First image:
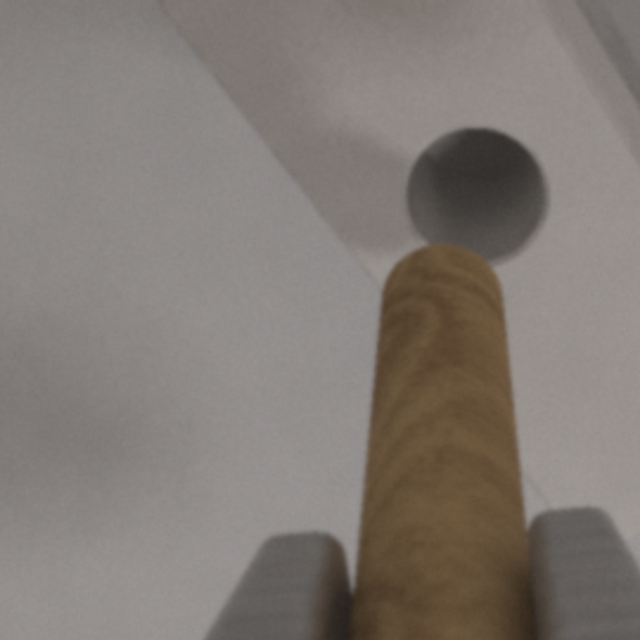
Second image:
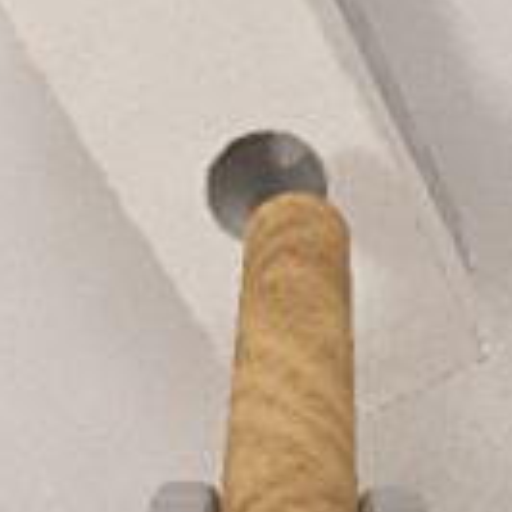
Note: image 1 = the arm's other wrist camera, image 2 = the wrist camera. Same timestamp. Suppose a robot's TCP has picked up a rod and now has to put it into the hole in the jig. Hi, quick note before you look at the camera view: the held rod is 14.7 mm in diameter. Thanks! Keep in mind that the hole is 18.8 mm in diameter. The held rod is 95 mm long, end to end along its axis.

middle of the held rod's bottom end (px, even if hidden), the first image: (442,297)
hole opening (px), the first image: (475,198)
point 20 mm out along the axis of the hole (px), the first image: (473,257)
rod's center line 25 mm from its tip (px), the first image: (442,385)
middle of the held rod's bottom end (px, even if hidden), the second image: (297,236)
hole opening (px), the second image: (267,192)
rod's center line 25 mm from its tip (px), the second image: (294,324)
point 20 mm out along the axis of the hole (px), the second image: (268,245)
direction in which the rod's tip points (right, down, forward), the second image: [0.05, -0.66, 0.75]
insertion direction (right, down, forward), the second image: [0.01, -0.63, 0.78]
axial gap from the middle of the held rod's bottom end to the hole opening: 24 mm
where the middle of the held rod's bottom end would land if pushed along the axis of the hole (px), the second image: (293,172)
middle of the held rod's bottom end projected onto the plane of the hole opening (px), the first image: (448,223)
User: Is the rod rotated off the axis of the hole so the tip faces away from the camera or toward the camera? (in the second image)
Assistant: toward
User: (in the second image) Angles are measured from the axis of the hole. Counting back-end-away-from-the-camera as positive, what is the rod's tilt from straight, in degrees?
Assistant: 2.3 degrees
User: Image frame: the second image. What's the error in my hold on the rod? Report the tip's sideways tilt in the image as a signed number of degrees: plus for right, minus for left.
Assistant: 2.4°
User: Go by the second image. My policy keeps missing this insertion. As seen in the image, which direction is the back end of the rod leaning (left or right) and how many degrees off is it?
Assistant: Left, 2.4 degrees
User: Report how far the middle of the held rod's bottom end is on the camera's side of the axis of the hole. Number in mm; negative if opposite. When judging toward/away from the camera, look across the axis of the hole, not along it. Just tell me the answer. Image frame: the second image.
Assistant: 3
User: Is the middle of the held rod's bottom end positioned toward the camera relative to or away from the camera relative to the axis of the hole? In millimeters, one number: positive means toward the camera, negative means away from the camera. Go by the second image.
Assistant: 3
